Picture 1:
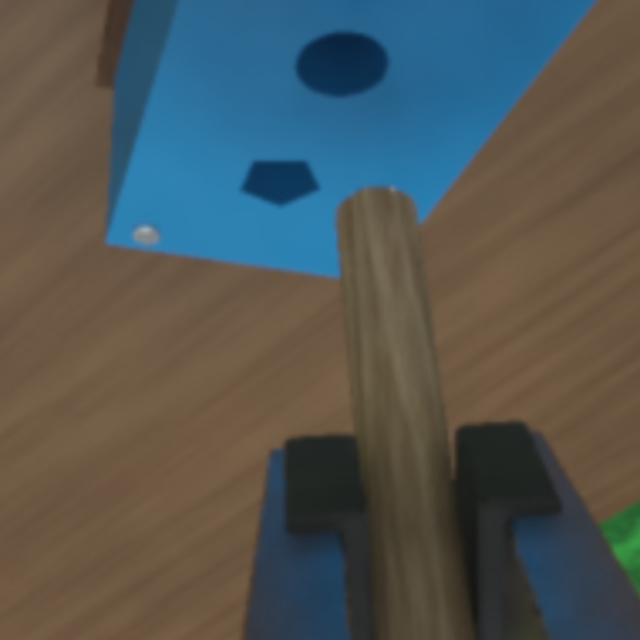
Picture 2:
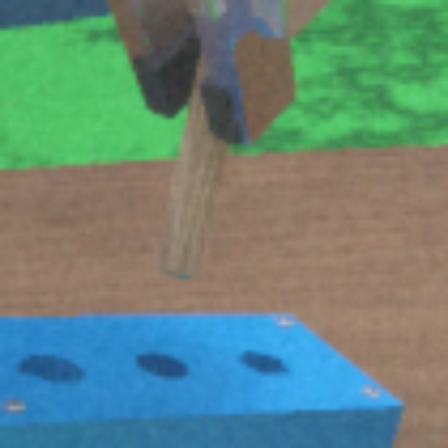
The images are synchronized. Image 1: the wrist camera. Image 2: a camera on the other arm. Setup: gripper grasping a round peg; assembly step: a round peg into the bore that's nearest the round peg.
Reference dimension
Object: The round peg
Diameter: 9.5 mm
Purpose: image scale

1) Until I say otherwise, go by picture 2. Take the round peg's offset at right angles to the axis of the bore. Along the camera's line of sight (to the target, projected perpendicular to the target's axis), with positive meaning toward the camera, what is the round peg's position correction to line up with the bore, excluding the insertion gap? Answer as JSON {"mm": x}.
{"mm": 2}
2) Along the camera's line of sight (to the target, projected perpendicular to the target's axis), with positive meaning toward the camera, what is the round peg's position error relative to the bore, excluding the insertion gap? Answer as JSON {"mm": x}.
{"mm": -2}
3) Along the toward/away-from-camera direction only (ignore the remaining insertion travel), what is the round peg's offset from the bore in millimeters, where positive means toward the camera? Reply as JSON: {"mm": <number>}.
{"mm": -2}
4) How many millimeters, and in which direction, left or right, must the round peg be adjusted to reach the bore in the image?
2 mm, right
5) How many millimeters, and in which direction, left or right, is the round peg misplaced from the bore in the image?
2 mm, left
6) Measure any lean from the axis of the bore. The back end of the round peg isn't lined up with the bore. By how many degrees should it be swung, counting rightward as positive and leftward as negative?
+2.4°
